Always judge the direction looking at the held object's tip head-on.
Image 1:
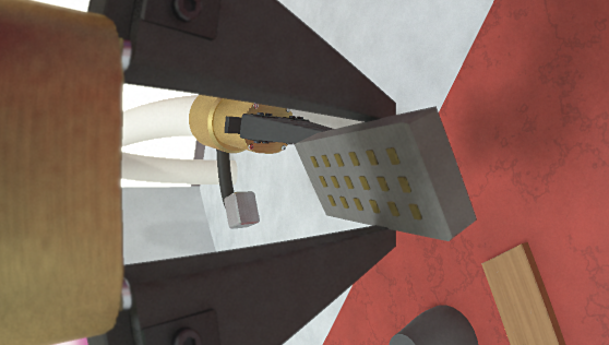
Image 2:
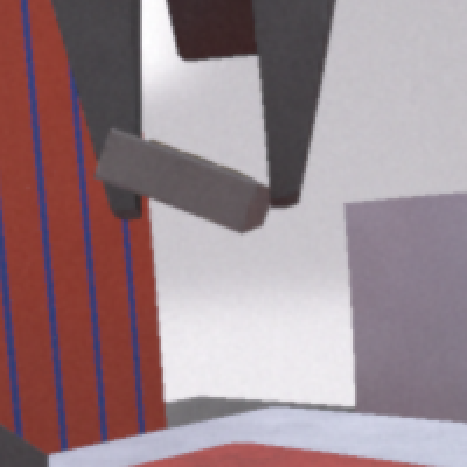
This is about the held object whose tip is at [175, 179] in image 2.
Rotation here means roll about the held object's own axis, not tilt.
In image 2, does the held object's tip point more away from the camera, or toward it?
Toward

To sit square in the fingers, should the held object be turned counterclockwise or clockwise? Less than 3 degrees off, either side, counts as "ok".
Counterclockwise

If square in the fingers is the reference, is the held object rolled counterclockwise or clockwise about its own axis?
Clockwise
